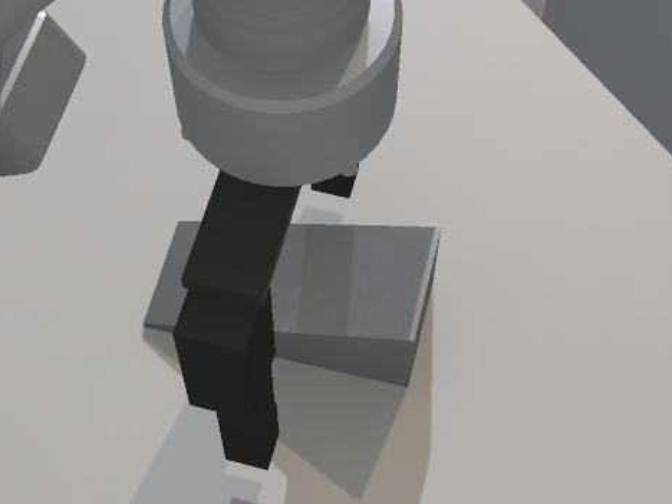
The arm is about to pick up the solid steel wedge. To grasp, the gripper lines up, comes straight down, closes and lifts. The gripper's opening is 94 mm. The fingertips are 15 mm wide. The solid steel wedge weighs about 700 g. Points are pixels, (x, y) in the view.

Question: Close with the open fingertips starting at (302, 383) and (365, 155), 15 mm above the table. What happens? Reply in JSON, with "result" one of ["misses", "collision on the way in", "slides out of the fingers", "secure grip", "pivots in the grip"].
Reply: {"result": "secure grip"}
